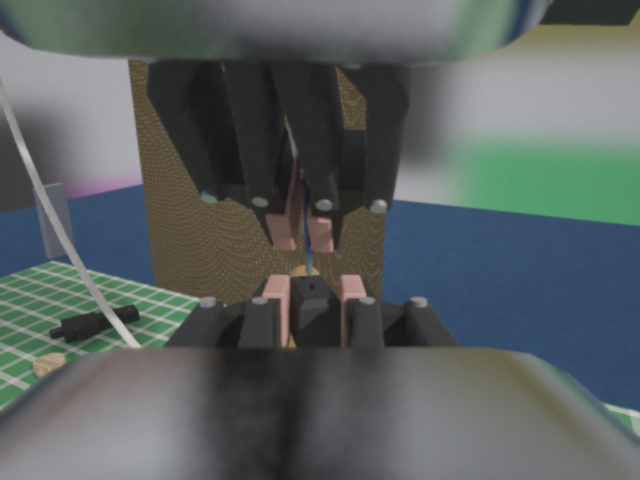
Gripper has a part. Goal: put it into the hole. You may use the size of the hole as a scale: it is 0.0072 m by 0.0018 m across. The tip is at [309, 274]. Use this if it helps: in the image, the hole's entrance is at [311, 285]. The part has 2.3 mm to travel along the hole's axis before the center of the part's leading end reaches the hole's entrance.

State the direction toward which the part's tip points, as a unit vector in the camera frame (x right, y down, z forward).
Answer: [0.00, 0.98, 0.21]

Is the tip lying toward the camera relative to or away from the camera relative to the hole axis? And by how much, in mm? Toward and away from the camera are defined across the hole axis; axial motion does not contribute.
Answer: 5.0 mm away

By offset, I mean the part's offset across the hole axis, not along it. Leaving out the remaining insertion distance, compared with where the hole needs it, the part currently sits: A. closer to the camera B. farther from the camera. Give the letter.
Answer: B

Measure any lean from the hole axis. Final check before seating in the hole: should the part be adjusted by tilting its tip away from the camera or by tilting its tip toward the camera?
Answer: It should be adjusted by tilting its tip 5.8° away from the camera.

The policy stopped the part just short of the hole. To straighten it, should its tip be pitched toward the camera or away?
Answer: Its tip should be pitched away from the camera.

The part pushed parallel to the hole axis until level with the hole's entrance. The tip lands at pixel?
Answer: [309, 279]

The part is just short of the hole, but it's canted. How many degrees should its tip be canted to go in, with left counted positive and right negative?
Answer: +2.0°

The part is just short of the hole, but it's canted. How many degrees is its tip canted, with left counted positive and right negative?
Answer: -2.0°

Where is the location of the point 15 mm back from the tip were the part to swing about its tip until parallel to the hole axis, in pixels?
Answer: [310, 234]

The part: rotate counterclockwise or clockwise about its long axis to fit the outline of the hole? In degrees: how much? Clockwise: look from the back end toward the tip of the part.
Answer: 0.3° counterclockwise
